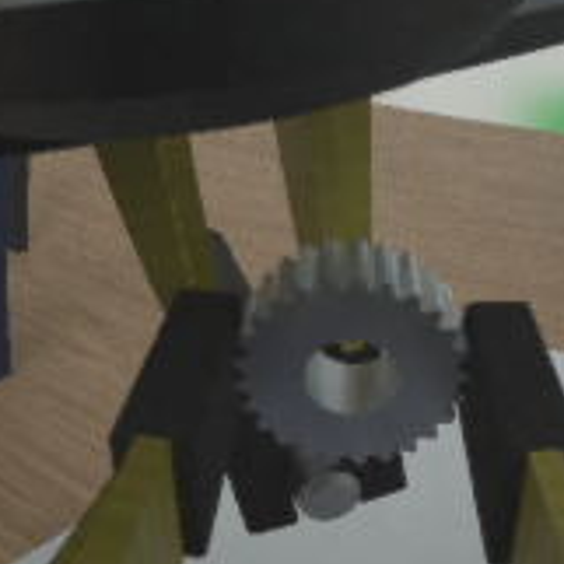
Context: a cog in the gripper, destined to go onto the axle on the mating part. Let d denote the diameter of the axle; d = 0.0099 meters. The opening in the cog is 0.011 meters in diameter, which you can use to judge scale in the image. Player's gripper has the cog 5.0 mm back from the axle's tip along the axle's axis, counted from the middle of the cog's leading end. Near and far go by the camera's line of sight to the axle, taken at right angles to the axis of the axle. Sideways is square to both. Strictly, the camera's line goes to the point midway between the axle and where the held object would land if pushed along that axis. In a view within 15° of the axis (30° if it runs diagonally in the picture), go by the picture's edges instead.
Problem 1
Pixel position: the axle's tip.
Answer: x=333, y=502
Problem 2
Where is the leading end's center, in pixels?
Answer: x=352, y=330
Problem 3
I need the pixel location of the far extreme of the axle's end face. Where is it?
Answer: x=343, y=515
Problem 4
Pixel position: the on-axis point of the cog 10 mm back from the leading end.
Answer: x=351, y=372
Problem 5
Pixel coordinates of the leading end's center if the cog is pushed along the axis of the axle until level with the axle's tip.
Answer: x=340, y=315
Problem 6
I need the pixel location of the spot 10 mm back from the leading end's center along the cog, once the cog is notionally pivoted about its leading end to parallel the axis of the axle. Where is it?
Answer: x=380, y=363
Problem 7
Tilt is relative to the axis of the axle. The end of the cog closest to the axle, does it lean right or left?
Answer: It leans right.
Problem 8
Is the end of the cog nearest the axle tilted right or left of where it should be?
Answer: right
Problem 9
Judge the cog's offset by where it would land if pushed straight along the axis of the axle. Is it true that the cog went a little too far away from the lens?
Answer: No
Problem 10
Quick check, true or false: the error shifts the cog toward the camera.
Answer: True
